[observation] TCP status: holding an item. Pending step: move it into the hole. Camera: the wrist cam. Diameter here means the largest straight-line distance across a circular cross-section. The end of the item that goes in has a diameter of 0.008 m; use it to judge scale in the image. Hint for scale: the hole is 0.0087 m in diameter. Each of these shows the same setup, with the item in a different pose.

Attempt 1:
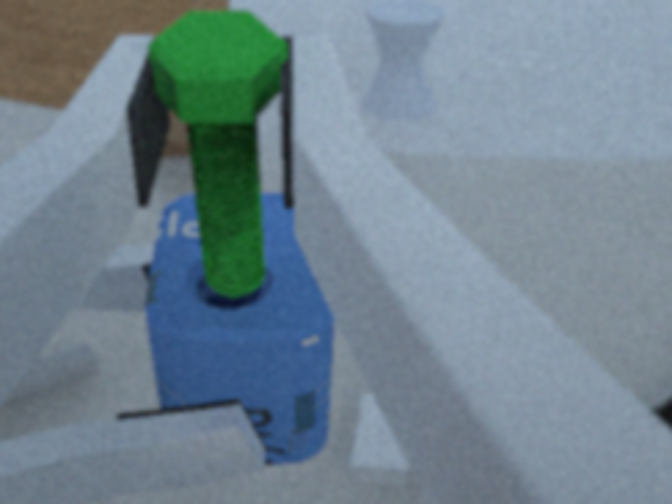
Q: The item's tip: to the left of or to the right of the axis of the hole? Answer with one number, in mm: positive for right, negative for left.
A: 0.9

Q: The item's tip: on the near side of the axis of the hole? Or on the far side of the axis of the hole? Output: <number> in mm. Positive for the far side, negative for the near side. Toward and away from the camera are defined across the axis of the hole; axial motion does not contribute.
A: -1.5

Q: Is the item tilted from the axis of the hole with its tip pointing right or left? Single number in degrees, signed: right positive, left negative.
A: 2

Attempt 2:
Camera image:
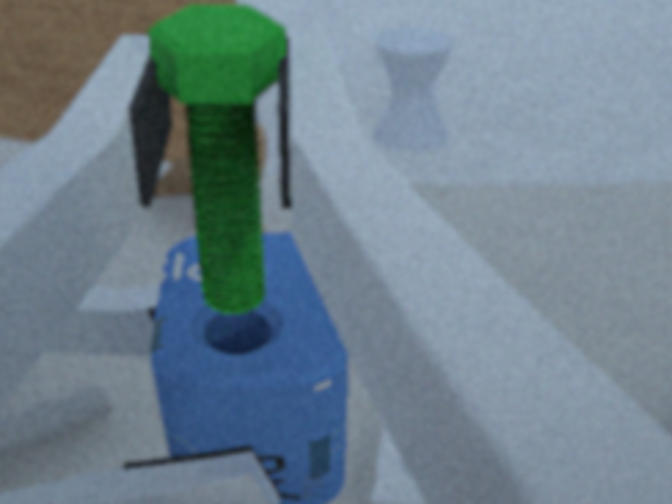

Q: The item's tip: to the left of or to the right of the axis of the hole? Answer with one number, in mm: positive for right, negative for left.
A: 0.0

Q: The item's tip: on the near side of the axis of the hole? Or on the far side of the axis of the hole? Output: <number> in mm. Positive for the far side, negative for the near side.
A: 0.0

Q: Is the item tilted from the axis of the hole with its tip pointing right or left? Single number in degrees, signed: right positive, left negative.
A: 0

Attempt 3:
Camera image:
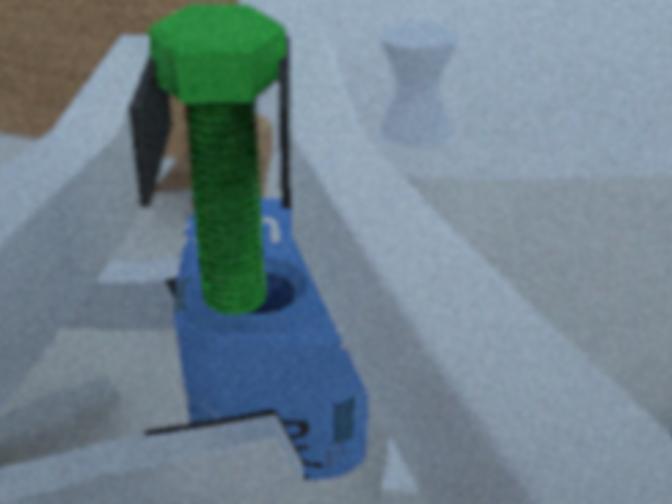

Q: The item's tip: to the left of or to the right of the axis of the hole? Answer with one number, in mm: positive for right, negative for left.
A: -3.3

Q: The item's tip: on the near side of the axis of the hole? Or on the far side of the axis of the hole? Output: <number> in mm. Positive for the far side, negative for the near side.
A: -2.5

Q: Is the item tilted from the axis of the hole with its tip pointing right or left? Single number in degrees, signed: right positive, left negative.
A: 0
